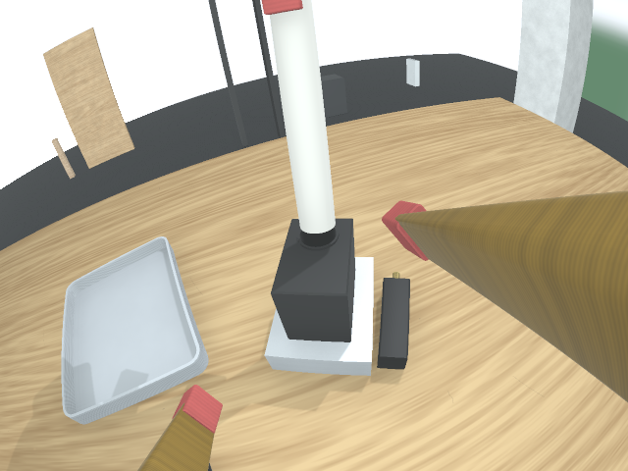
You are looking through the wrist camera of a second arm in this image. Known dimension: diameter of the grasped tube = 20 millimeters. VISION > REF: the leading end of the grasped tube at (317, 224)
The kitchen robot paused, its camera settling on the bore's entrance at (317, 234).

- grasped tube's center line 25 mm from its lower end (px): (312, 183)
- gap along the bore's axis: 1.1 cm
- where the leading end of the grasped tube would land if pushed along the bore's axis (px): (319, 238)
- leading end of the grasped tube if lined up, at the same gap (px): (315, 220)

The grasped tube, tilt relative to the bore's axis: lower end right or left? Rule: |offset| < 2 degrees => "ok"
ok

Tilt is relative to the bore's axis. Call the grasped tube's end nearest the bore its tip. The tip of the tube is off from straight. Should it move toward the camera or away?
away

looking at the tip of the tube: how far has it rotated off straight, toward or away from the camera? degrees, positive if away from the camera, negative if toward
-11.0°

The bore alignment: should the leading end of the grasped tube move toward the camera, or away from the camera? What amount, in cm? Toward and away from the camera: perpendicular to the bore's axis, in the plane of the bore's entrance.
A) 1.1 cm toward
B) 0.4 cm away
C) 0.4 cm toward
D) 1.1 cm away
B

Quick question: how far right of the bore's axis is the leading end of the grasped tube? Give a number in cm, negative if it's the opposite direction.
+0.1
